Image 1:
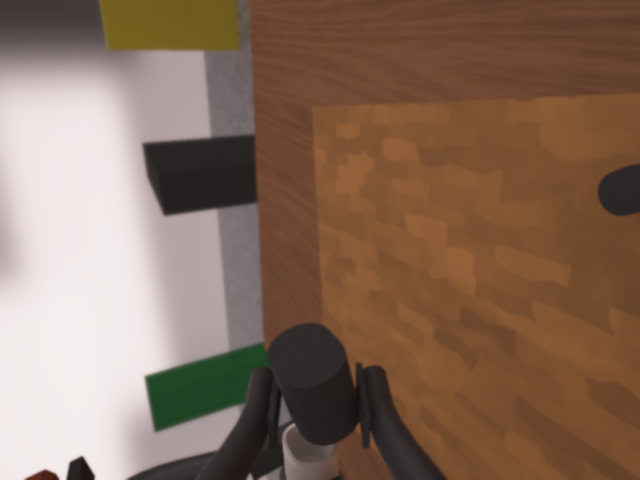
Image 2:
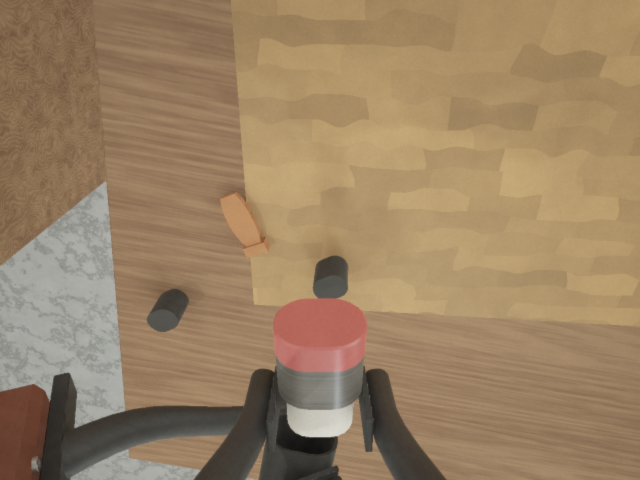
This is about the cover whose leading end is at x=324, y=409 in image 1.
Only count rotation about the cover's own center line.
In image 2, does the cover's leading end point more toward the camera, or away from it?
toward
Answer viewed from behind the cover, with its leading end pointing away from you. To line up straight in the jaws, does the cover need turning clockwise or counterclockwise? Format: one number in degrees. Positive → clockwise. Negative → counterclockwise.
29
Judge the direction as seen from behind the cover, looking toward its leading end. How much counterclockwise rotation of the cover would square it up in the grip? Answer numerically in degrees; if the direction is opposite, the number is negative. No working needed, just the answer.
-29
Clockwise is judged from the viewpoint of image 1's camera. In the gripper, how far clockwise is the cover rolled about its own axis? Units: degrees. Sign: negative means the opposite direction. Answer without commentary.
-29
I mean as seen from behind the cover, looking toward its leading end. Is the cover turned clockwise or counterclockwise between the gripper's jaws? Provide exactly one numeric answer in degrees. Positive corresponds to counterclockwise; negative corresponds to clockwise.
29
